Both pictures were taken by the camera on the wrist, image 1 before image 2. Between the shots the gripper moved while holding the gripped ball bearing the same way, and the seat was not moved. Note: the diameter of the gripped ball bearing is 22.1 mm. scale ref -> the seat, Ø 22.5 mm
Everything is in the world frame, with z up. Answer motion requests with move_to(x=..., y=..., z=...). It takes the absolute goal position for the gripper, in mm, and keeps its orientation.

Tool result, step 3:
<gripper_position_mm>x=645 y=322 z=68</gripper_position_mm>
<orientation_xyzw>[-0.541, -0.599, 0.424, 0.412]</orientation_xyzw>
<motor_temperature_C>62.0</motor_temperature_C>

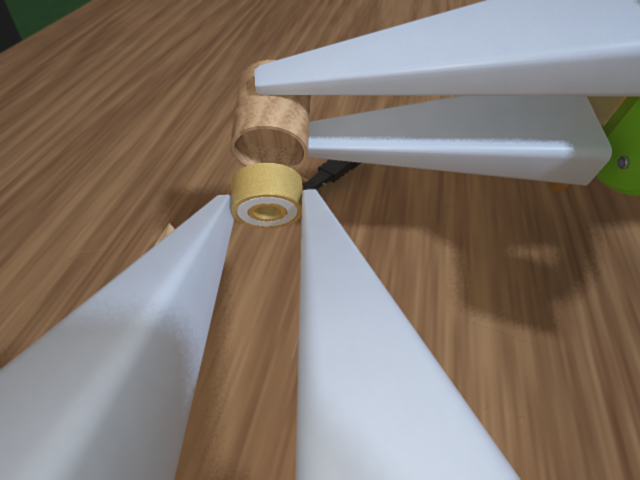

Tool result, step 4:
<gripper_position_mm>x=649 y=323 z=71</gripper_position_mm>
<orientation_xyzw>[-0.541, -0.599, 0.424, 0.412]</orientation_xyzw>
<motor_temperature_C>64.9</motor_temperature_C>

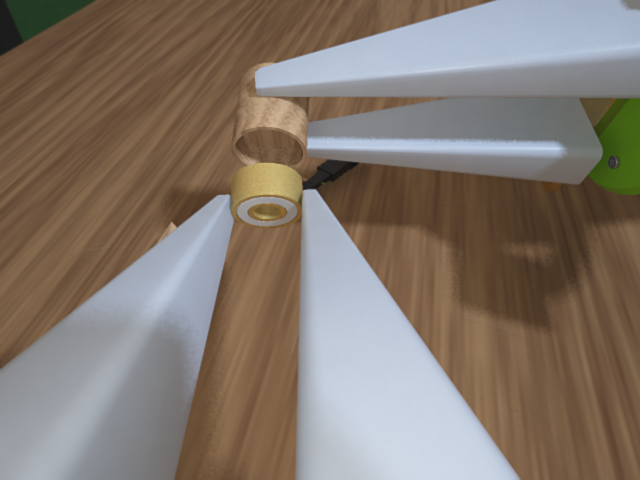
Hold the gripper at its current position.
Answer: move_to(x=649, y=323, z=71)
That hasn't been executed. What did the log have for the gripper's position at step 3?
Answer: x=645 y=322 z=68
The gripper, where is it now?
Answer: x=649 y=323 z=71
